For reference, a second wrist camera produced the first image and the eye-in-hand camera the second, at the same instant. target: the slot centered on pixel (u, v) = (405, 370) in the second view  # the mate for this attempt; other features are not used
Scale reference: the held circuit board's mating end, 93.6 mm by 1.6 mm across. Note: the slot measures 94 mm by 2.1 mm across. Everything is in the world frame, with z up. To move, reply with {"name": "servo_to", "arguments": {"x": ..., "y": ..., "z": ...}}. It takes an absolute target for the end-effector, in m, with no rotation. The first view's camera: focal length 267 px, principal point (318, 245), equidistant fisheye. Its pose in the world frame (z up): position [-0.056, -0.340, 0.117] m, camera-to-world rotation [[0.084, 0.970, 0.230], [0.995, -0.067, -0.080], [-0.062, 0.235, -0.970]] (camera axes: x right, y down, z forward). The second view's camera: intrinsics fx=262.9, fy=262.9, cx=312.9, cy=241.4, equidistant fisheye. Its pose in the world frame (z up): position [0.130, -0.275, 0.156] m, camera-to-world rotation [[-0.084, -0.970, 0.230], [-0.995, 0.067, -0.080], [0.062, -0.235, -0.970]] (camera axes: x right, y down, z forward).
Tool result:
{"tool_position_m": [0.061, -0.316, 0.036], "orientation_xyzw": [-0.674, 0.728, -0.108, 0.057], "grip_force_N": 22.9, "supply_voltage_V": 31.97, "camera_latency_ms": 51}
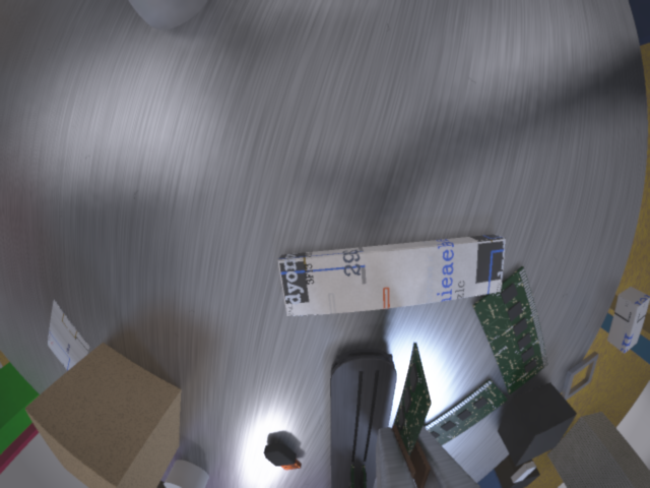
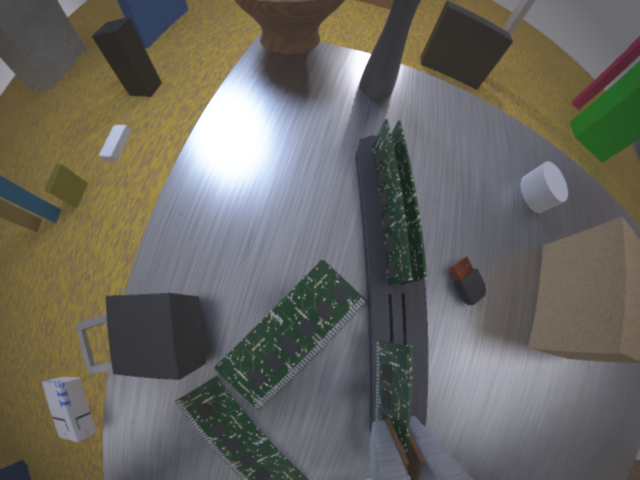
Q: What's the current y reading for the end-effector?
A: -0.316 m
